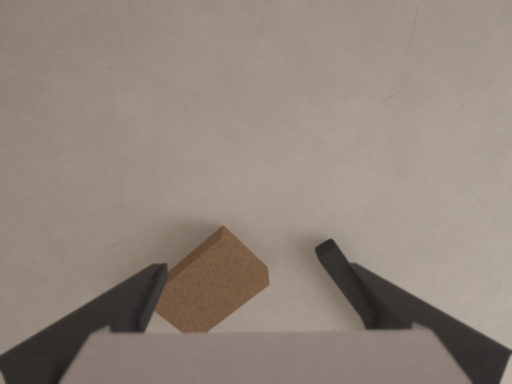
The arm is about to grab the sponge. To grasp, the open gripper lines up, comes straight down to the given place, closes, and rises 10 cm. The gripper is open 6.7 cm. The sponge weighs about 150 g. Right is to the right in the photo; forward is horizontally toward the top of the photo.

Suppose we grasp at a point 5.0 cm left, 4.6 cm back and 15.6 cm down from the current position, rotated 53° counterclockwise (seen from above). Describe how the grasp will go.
The fingers miss it, and close on air.
